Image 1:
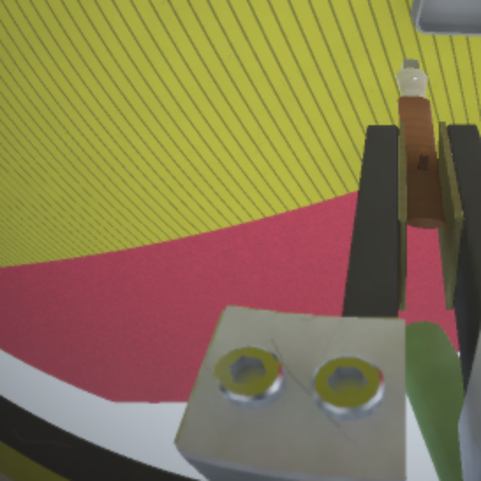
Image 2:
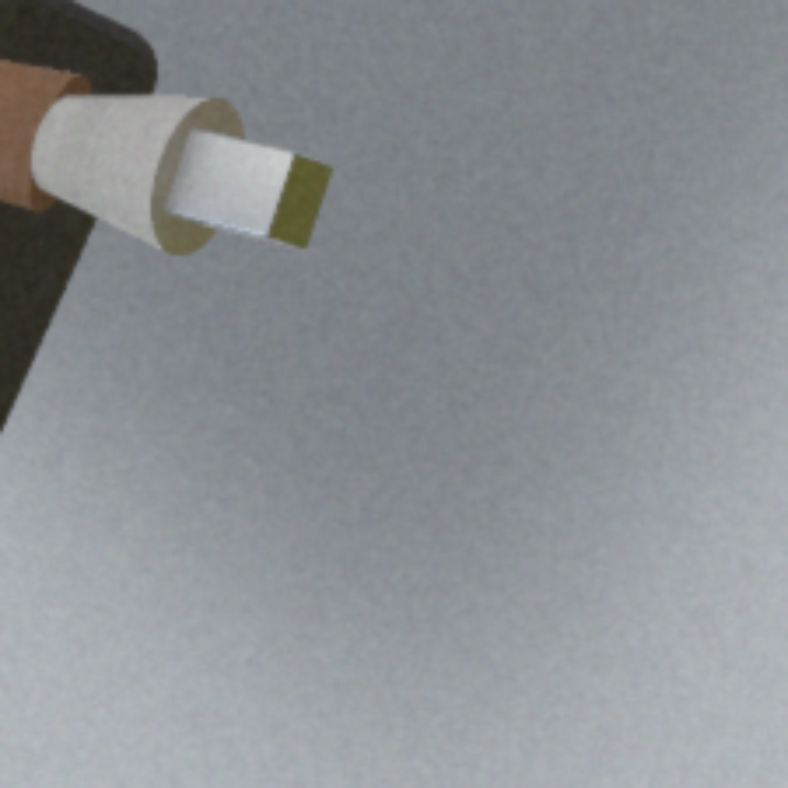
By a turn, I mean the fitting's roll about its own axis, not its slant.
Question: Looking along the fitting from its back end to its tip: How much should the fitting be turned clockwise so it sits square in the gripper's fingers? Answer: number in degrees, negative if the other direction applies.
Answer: -7

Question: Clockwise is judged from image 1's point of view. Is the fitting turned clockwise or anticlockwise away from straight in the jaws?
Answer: Clockwise

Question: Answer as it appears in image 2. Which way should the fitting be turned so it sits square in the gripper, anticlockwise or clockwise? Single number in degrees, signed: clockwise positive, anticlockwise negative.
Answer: 7
